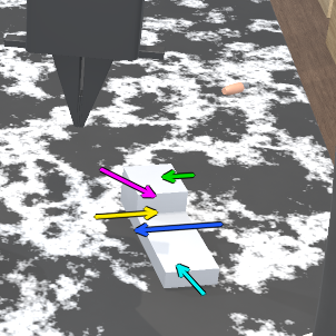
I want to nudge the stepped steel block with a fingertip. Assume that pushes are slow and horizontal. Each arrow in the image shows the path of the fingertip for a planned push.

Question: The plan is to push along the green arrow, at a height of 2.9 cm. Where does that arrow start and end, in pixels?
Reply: From (192, 175) to (164, 177)

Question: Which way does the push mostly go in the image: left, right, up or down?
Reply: left

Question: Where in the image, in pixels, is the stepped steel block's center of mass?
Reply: (162, 217)

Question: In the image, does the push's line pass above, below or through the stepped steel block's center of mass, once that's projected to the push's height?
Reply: Above it

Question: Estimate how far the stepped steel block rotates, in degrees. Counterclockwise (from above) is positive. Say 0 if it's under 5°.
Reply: 10
